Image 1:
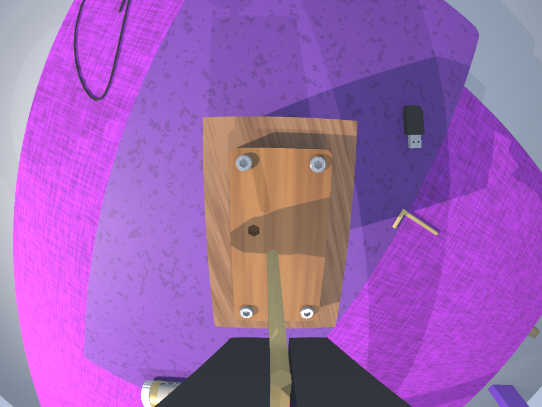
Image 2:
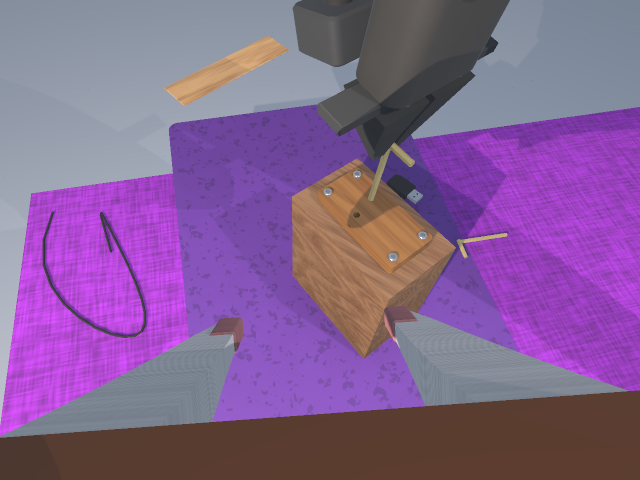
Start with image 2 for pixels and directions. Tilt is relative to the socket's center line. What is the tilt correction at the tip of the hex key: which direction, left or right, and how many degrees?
Right, 3°

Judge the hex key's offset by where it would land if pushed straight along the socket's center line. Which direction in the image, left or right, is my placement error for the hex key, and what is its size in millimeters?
Right, 6.8 mm

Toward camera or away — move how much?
3.7 mm toward the camera.

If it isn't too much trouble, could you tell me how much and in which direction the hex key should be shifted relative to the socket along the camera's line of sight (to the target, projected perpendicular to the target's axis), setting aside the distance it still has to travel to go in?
3.7 mm toward the camera

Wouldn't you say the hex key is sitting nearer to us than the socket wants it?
No
